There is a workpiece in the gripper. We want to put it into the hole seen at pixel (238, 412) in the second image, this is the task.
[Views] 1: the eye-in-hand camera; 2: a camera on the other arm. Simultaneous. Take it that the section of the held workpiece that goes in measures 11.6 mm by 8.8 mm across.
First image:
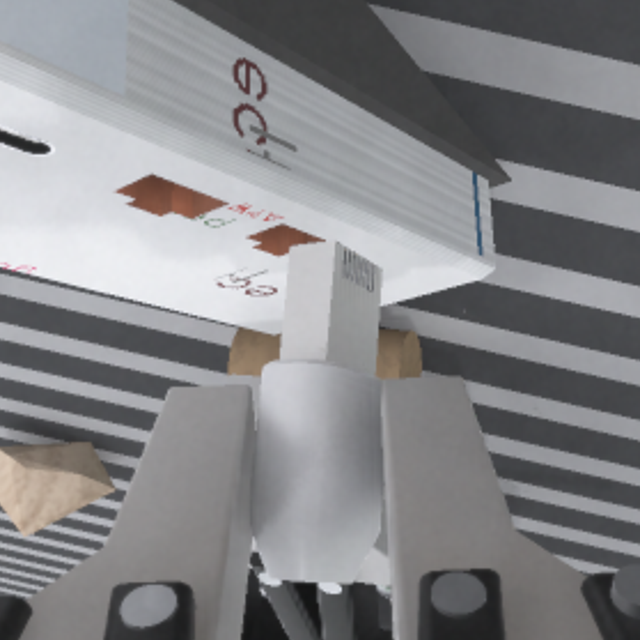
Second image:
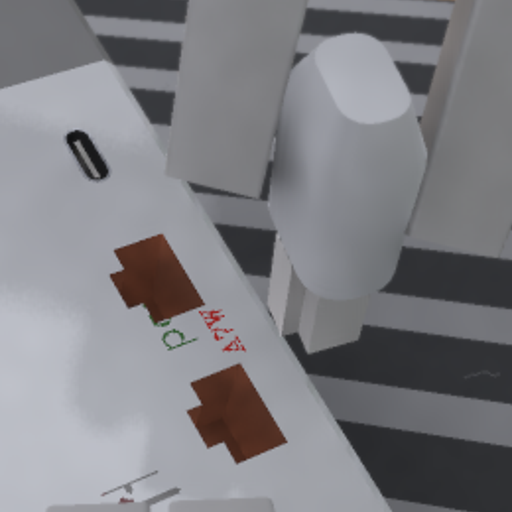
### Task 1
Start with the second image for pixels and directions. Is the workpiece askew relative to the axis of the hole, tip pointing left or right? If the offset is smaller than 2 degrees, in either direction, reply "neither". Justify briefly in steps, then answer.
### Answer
Tip at [315, 309]
30 mm back along its center line: [348, 145]
If it were straight, that would be at [381, 145]
The difference has a component of 30.9 px left
At about 9.99 px/mm, that's 30.9 / 9.99 = 3.1 mm
Its back end leans asin(3.1 / 30) = 6° that way, so its tip points right
Answer: right
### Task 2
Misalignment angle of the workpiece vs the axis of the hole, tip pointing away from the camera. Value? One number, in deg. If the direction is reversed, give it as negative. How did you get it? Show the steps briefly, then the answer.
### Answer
Tip at [315, 309]
30 mm back along its center line: [348, 145]
If it were straight, that would be at [381, 145]
The difference has a component of 9.3 px closer to the camera
At about 7.45 px/mm, that's 9.3 / 7.45 = 1.2 mm
Its back end leans asin(1.2 / 30) = 2° that way, so its tip points farther from the camera
Answer: 2
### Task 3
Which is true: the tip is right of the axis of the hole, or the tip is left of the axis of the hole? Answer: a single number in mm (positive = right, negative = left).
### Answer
4.5
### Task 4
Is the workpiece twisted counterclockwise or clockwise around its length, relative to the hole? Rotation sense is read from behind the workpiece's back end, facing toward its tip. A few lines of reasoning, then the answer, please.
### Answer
Across its tip, its midline runs from [282, 318] to [348, 300]
Matched to the hole, that would run from [284, 323] to [346, 296]
So it's rolled about 9° clockwise
Answer: clockwise
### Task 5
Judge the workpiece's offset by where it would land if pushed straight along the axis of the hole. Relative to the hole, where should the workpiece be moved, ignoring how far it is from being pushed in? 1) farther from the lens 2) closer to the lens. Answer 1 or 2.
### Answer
2
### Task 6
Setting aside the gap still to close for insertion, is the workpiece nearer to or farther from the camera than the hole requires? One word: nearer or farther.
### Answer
farther
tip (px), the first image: [337, 256]
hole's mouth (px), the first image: [294, 241]
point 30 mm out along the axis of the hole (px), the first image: [298, 454]
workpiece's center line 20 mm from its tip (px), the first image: [324, 414]
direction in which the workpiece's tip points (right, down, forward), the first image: [0.07, -0.97, 0.24]
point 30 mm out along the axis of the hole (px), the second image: [286, 271]
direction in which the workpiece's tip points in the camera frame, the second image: [-0.04, 0.45, 0.89]
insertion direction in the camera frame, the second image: [-0.15, 0.45, 0.88]
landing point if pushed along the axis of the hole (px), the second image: [303, 339]
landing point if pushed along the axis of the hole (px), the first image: [336, 204]
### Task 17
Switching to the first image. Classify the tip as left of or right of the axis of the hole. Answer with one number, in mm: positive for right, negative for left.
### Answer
5.7
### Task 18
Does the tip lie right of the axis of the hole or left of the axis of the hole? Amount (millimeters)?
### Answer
5.7 mm right
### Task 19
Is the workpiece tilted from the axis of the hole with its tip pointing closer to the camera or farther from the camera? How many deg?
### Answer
2 degrees closer
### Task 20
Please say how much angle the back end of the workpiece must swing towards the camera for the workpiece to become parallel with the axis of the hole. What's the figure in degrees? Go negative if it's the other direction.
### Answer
2
